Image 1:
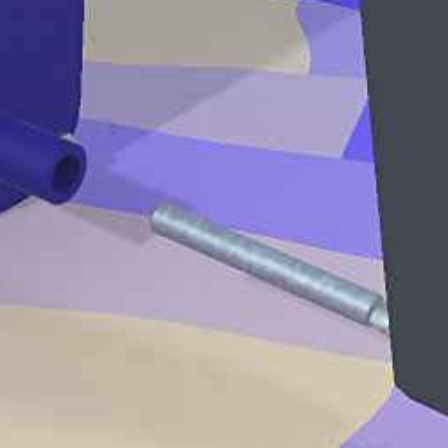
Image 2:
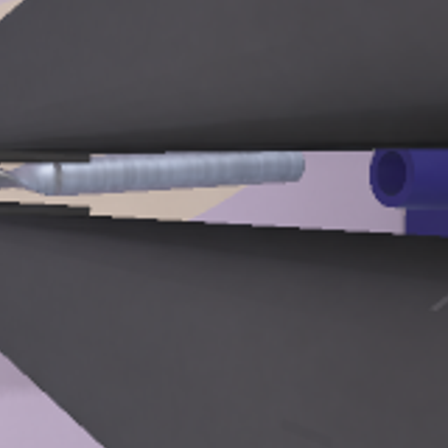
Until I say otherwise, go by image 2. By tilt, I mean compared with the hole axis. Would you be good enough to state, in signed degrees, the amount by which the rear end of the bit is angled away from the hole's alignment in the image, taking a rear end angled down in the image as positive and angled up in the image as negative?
+4°

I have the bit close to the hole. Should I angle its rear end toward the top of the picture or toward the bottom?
Top

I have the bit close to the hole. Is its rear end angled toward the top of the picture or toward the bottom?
Bottom

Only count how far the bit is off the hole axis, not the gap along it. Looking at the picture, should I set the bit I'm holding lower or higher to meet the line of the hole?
lower

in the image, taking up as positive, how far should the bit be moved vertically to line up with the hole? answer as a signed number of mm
-1 mm

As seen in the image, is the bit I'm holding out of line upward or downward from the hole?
upward

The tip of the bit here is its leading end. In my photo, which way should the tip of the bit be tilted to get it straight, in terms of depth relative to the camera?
Away from the camera

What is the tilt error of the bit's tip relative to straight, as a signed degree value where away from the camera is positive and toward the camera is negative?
-3°

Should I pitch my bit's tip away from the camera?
Yes.
